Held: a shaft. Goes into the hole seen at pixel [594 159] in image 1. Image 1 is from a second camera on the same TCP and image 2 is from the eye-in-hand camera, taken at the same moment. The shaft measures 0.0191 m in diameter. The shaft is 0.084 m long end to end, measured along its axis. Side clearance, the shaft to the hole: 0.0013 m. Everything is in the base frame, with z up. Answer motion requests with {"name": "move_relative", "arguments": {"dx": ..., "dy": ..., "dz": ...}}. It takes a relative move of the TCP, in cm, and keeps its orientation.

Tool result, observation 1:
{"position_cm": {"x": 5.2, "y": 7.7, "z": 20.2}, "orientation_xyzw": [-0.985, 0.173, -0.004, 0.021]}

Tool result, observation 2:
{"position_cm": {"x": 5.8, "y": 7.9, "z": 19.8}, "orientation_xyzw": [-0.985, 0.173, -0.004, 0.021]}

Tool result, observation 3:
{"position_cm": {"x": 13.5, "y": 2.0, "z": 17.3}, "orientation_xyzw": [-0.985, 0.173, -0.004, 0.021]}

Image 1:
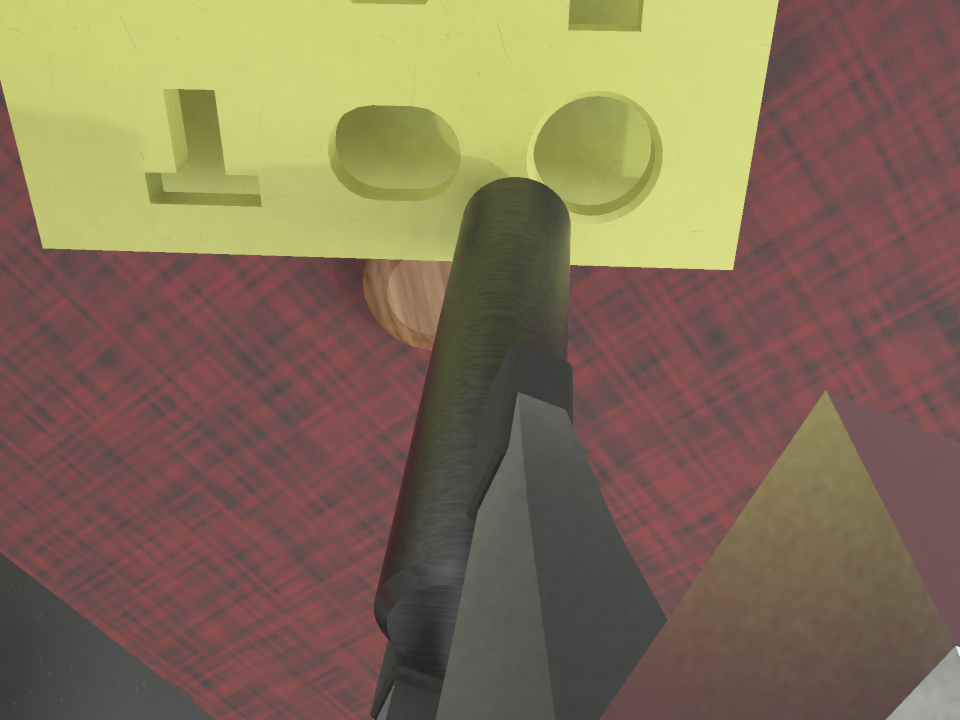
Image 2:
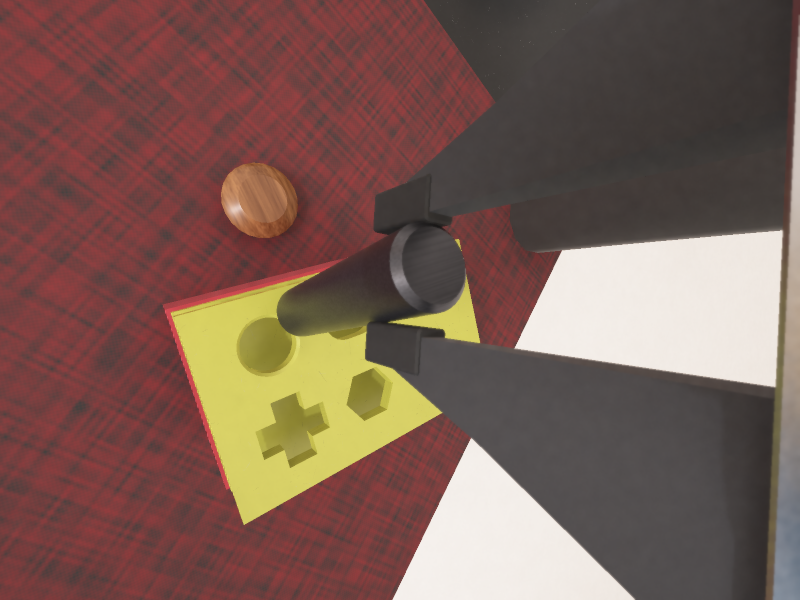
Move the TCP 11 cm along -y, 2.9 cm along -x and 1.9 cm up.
{"name": "move_relative", "arguments": {"dx": -2.9, "dy": -11.0, "dz": 1.9}}
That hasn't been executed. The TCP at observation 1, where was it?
{"x": 5.2, "y": 7.7, "z": 20.2}
